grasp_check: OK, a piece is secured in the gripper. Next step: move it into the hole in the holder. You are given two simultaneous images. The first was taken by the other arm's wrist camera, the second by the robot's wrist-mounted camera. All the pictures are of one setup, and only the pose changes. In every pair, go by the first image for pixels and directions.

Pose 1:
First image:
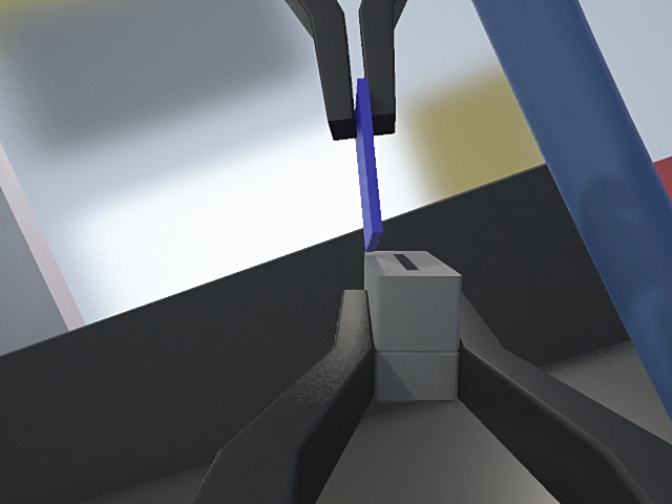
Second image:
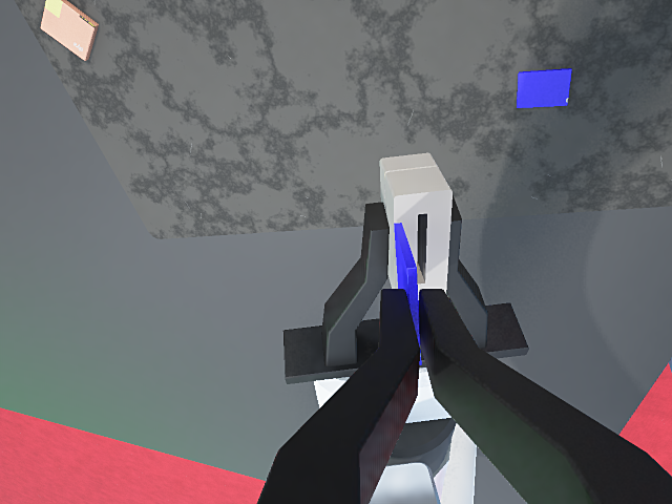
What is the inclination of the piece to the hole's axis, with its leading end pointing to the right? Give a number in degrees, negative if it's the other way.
+6

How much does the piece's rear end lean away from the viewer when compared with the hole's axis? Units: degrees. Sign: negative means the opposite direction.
+15

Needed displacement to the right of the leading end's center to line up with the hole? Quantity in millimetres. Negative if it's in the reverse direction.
+6.8

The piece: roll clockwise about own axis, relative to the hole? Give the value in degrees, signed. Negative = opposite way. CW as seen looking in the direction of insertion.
-1

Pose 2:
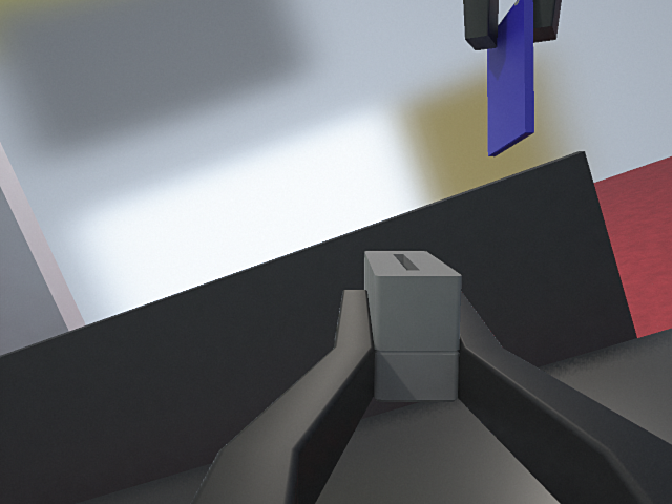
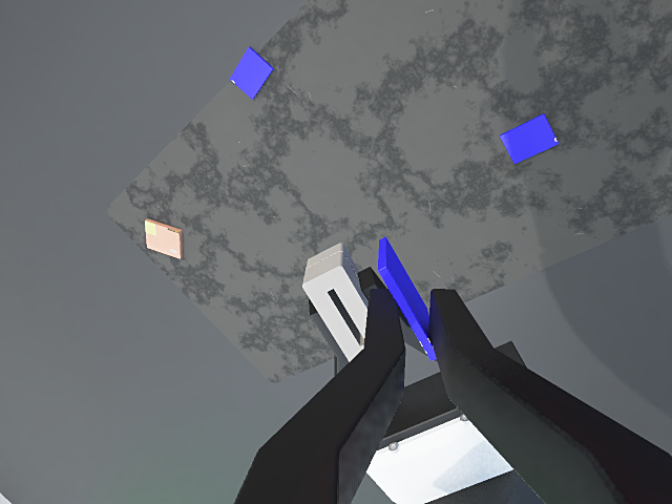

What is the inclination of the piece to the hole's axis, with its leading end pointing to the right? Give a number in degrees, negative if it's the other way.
+2

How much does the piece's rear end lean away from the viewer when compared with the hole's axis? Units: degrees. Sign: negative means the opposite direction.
+8

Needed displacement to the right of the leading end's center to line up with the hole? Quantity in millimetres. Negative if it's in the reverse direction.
-22.5

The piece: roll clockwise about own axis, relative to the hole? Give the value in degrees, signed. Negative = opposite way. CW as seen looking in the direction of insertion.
-2

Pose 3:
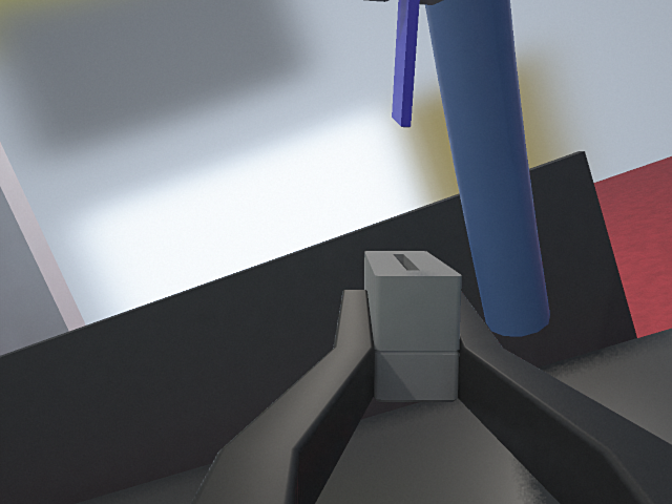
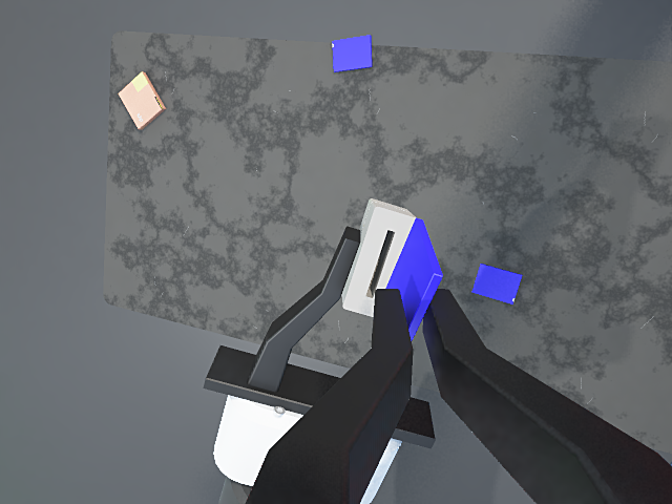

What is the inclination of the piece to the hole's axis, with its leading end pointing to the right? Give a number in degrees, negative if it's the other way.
-3

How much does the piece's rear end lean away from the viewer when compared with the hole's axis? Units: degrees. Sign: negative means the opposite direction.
-13

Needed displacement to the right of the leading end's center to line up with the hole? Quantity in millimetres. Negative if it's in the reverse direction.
+1.6

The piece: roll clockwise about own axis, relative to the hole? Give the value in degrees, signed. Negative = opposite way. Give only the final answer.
+1

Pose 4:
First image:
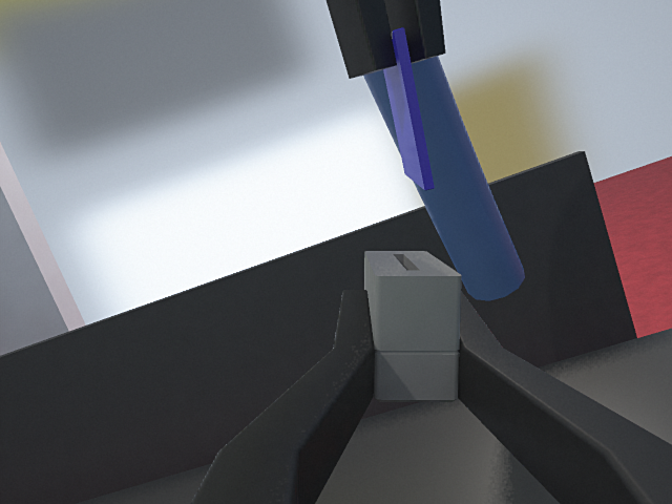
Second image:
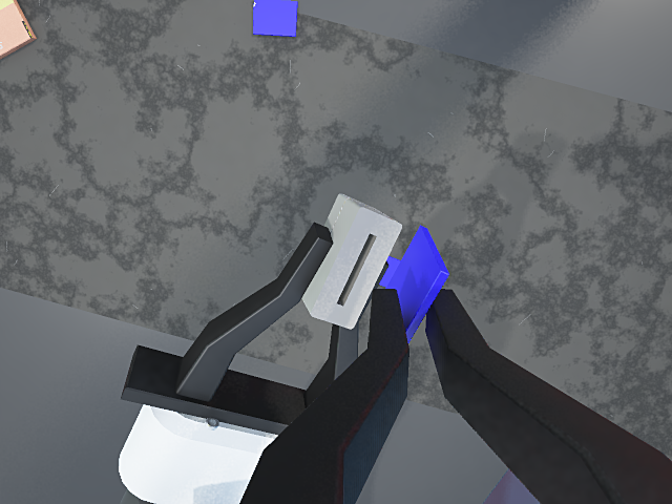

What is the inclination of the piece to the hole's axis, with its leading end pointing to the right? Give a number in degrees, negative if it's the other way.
+12

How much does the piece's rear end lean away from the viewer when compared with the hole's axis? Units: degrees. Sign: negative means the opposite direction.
-12

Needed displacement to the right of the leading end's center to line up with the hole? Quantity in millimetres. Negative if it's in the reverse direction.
-2.6

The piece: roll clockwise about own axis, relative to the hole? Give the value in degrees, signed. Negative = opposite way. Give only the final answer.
-1

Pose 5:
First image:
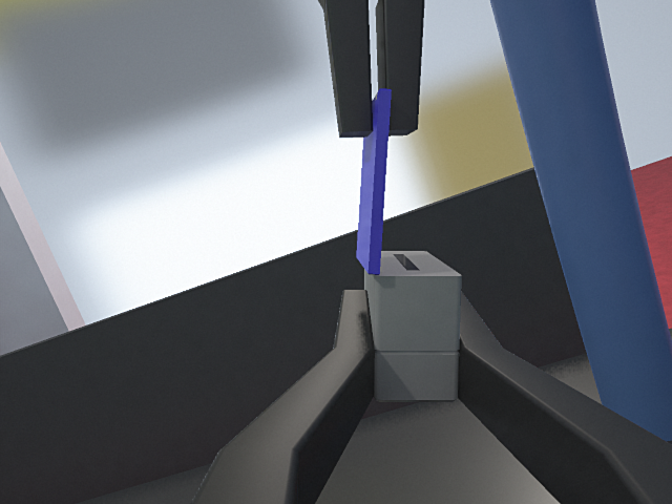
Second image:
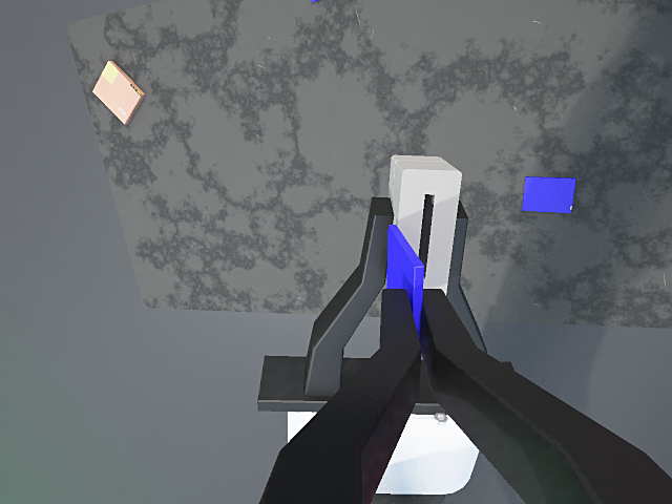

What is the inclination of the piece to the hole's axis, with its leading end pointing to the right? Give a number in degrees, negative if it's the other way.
-3

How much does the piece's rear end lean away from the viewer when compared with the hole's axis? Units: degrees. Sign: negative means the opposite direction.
+1

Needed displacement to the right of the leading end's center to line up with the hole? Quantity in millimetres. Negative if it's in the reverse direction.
+8.0

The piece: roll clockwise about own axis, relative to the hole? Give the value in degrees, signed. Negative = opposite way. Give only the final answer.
-3

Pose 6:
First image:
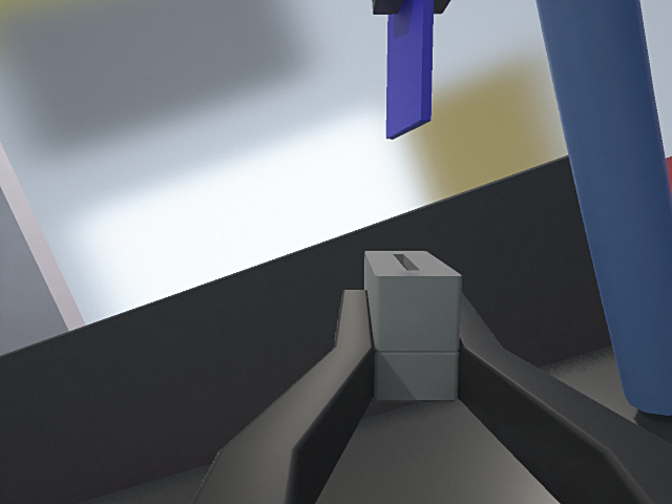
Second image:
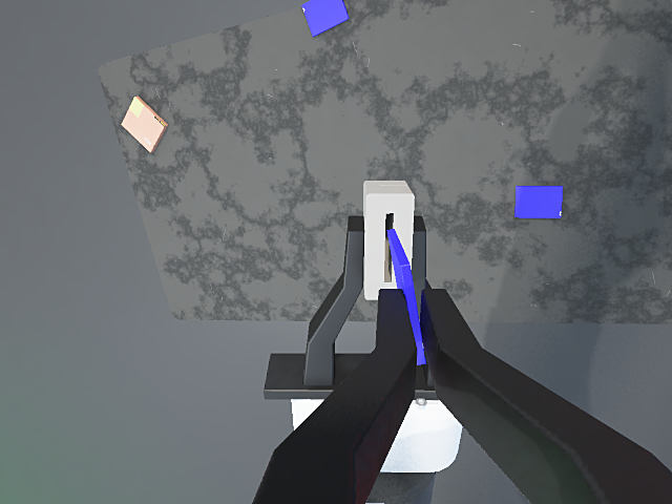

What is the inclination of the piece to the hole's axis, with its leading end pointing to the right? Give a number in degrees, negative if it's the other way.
0

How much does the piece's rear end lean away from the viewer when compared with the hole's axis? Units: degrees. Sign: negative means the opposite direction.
+3

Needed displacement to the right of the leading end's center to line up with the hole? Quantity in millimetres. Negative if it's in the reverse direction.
+0.3

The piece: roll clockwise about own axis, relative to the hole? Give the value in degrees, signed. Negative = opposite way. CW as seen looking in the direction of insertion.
-11
